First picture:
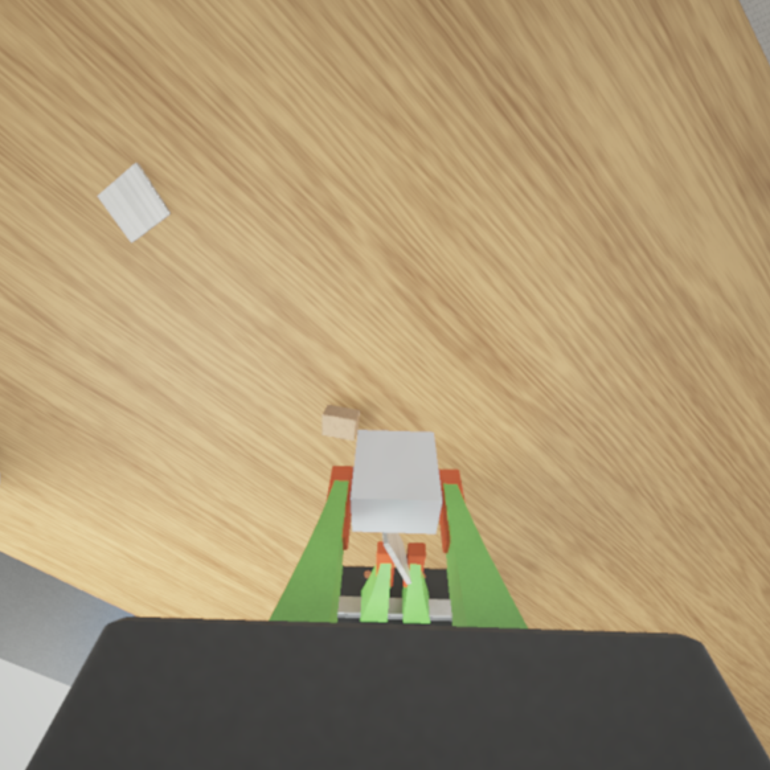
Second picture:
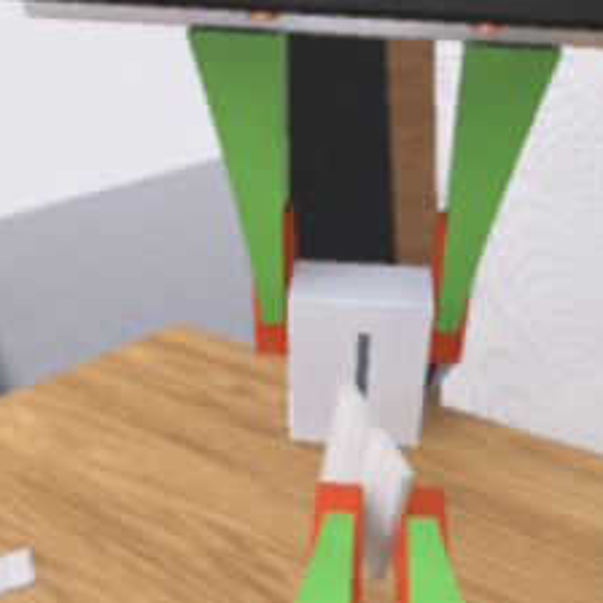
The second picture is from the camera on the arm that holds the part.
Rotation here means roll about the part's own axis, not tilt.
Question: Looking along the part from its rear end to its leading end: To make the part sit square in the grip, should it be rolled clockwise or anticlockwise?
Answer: anticlockwise
